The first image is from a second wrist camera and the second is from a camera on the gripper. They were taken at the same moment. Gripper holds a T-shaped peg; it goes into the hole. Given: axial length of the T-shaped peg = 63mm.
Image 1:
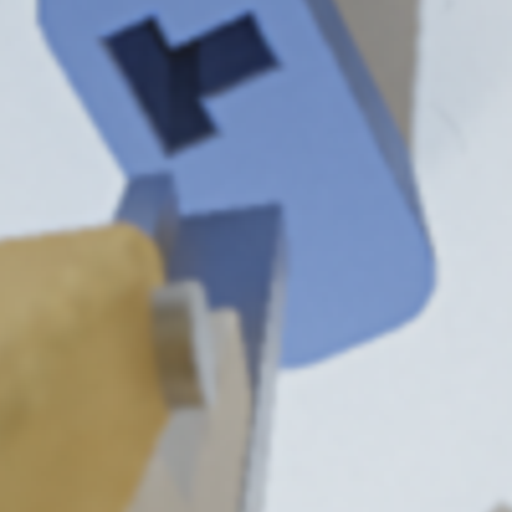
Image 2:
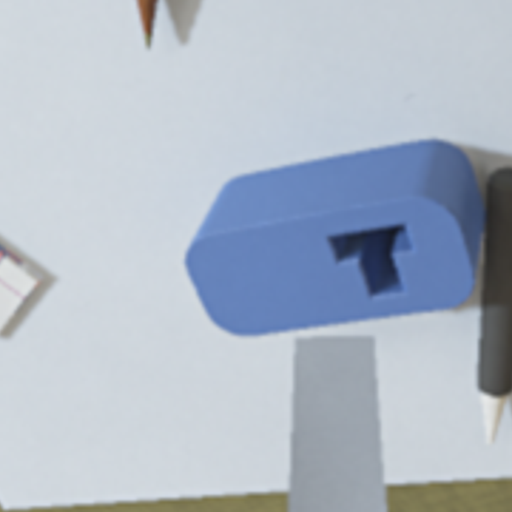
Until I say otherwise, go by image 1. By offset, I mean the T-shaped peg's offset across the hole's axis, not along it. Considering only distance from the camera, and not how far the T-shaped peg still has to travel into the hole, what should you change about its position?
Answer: Move it closer to the camera

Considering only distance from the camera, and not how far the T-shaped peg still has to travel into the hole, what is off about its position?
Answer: It is too far from the camera

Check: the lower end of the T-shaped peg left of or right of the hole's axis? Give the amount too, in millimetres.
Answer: Right, 0.7 mm

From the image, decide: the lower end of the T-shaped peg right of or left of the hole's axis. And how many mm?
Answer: Right, 0.7 mm

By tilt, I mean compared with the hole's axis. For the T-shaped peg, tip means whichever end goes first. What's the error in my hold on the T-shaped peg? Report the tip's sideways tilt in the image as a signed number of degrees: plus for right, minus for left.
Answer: 5°

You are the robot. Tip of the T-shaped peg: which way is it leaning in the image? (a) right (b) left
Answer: a

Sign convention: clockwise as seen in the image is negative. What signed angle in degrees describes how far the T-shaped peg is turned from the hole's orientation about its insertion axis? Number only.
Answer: -17

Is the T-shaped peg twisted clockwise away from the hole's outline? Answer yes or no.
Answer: Yes

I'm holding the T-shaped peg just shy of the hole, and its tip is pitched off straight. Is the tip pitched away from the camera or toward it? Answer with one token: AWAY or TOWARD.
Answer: AWAY

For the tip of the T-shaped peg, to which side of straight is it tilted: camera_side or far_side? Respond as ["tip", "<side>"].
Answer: ["tip", "far_side"]
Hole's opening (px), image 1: [200, 68]
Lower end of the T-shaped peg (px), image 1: [213, 236]
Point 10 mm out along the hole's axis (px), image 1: [201, 110]
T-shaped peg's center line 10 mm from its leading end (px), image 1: [204, 275]
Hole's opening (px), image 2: [377, 263]
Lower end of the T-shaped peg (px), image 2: [334, 367]
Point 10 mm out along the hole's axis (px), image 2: [368, 293]
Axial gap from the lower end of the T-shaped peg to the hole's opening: 31.2 mm
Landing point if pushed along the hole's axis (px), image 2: [366, 264]
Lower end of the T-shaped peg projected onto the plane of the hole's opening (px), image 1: [207, 86]

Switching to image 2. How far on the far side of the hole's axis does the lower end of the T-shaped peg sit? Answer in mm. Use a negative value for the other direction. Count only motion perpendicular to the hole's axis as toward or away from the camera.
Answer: 0.9
